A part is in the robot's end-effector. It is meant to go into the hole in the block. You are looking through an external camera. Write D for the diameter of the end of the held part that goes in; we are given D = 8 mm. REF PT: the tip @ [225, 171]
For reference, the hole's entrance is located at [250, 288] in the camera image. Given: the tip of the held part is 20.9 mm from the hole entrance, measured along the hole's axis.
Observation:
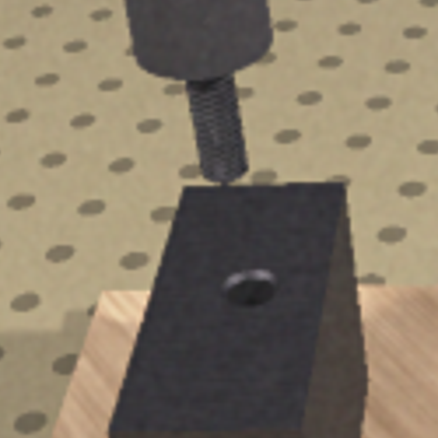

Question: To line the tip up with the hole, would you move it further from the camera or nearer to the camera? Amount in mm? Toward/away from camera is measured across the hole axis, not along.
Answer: nearer, 4.6 mm
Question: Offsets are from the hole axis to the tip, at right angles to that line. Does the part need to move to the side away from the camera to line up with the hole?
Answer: No
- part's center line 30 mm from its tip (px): [197, 7]
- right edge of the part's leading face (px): [248, 167]
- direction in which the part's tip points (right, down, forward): [0.08, 0.79, 0.60]
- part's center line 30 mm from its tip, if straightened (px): [197, 7]
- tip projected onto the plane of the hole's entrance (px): [242, 273]
